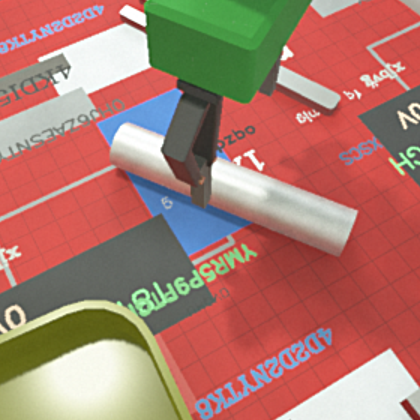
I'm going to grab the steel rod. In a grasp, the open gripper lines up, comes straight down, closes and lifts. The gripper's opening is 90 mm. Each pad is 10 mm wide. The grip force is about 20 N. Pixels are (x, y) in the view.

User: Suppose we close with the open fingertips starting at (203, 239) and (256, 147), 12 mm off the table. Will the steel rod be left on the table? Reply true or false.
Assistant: false
